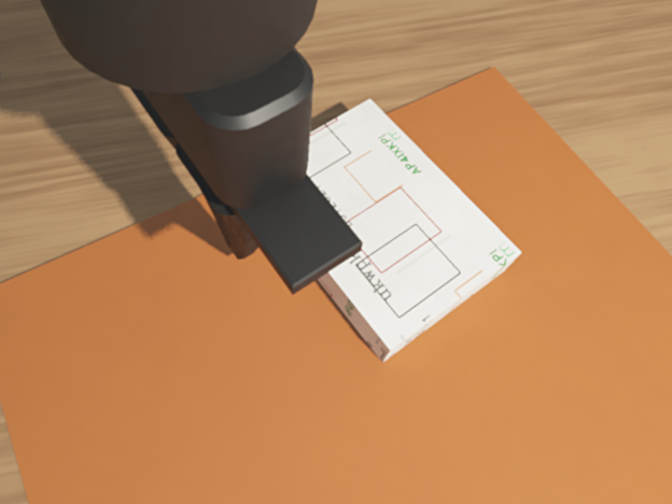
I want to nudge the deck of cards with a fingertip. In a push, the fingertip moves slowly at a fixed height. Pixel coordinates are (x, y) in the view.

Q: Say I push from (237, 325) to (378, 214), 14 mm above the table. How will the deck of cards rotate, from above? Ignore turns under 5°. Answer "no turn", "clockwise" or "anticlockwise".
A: no turn
